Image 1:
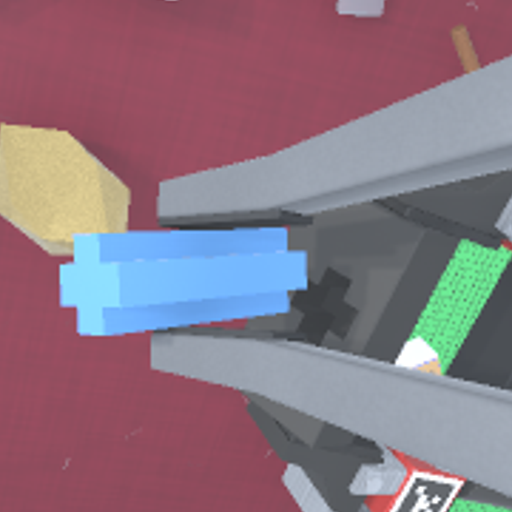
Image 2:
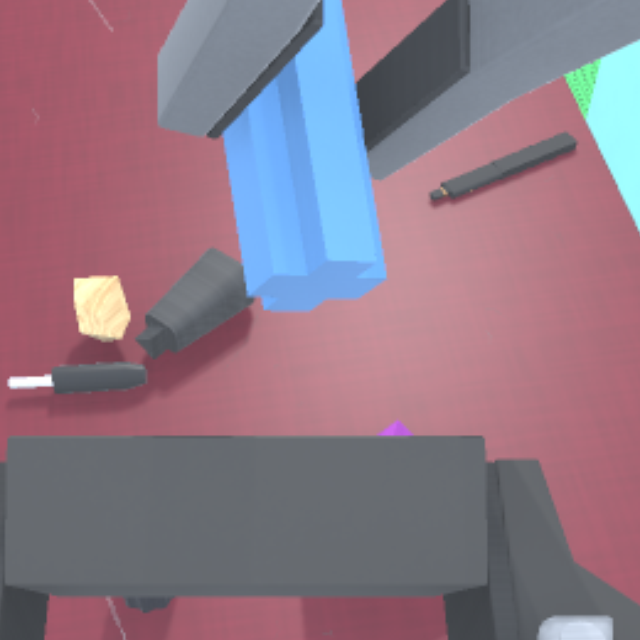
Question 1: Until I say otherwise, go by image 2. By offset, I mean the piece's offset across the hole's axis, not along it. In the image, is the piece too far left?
No

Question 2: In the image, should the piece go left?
Yes

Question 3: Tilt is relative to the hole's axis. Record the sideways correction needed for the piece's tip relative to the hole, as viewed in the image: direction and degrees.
Left, 9°

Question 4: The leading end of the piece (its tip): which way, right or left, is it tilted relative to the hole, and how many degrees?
Right, 9°
